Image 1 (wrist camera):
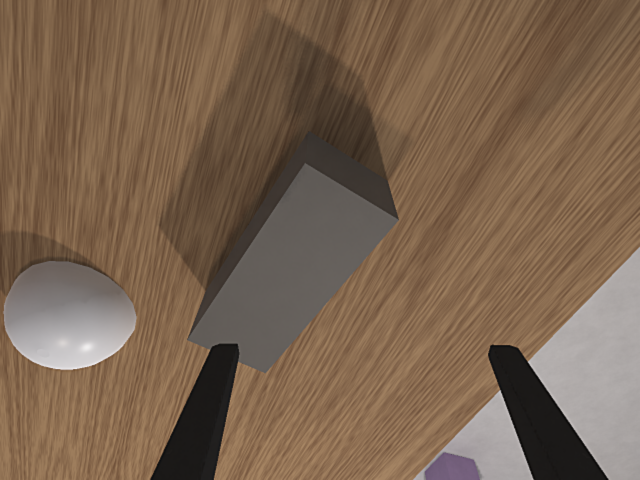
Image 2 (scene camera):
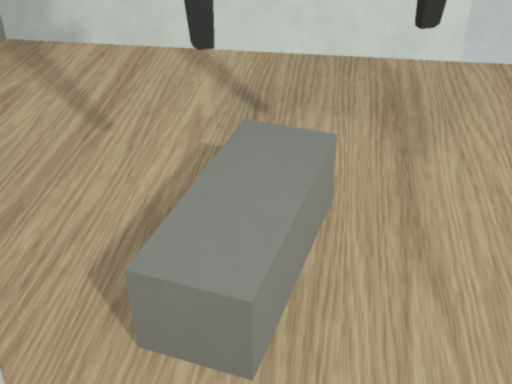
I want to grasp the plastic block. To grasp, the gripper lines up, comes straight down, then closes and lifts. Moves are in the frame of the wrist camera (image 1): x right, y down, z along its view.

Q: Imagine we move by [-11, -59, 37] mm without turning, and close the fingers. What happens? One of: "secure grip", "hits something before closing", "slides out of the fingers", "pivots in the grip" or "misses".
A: slides out of the fingers

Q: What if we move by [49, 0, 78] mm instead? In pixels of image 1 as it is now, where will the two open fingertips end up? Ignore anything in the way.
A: [374, 305] and [526, 306]

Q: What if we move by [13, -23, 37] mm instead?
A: [292, 261] and [483, 261]

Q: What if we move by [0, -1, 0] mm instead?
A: [238, 343] and [489, 344]

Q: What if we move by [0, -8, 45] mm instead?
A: [261, 299] and [441, 299]
